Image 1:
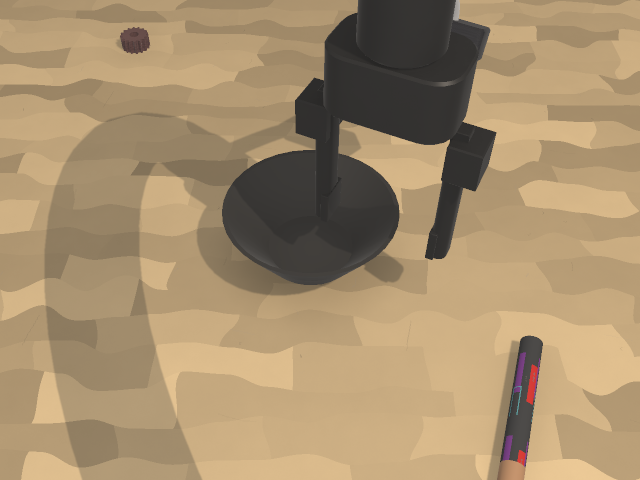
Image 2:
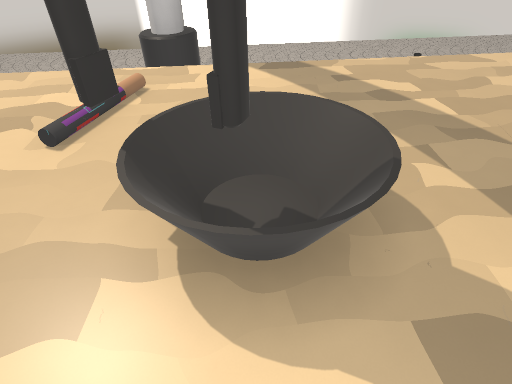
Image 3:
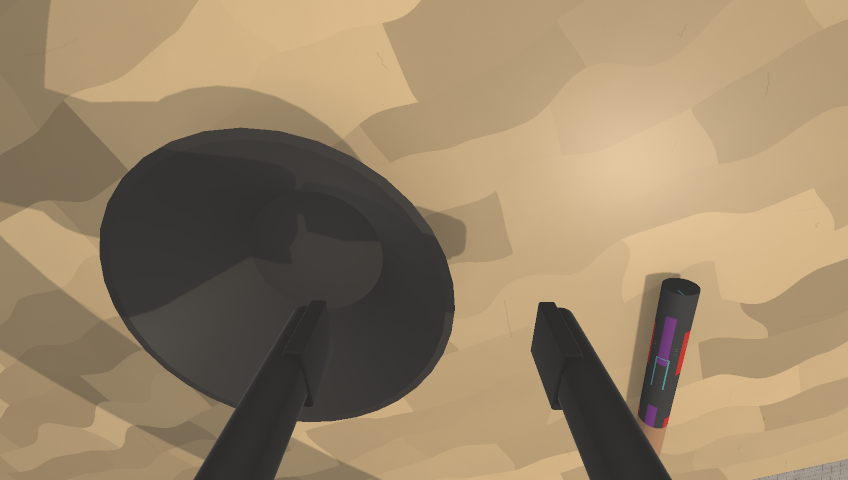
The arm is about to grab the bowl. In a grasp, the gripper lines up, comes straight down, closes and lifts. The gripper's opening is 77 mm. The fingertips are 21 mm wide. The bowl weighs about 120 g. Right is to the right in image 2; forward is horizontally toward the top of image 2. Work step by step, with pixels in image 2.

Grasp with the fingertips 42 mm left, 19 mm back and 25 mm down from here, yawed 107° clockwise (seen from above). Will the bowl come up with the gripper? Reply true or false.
Open fingertips: (11, 200) and (144, 140)
Their height above the table: 30 mm
Way in: a finger hits the bowl at (156, 115).
Answer: false
